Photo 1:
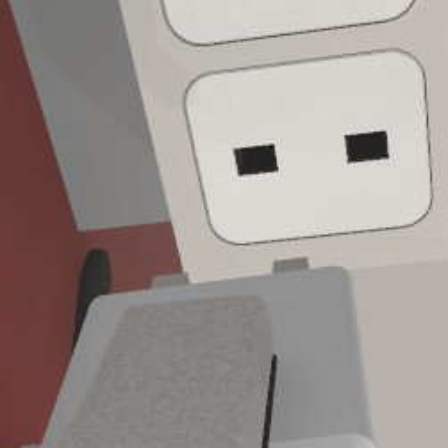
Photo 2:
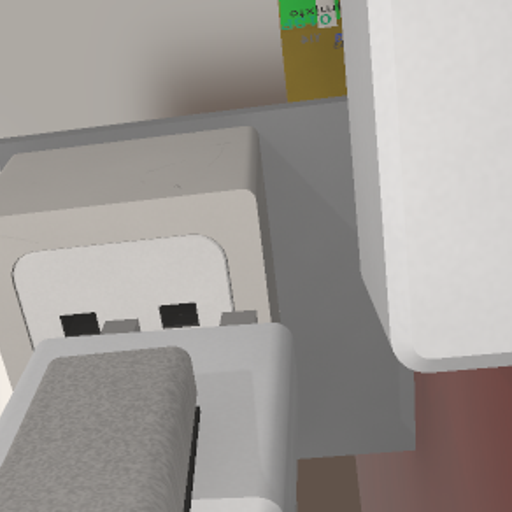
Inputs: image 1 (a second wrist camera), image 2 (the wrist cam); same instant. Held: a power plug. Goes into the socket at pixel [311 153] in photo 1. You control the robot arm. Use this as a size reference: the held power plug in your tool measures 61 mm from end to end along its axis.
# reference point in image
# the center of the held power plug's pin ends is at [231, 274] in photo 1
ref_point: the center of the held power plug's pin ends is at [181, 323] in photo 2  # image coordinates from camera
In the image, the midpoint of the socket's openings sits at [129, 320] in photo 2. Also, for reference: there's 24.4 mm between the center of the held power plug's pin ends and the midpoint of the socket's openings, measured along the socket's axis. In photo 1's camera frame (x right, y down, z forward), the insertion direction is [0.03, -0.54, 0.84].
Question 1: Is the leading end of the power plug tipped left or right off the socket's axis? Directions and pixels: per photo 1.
Left
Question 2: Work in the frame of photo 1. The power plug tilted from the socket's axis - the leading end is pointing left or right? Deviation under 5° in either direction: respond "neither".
neither
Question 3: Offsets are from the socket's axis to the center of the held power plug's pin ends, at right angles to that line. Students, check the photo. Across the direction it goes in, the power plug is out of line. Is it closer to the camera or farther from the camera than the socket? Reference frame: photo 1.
Farther
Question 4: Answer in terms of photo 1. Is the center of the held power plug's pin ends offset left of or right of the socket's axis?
Left
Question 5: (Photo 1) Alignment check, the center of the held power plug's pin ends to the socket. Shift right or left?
Right
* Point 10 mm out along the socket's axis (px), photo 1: [310, 174]
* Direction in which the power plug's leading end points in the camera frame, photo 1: [-0.01, -0.54, 0.84]
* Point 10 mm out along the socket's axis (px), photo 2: [122, 344]
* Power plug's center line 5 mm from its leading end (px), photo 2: [178, 337]
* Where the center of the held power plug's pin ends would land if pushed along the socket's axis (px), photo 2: [192, 264]
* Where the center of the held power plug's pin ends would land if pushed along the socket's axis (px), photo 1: [242, 215]
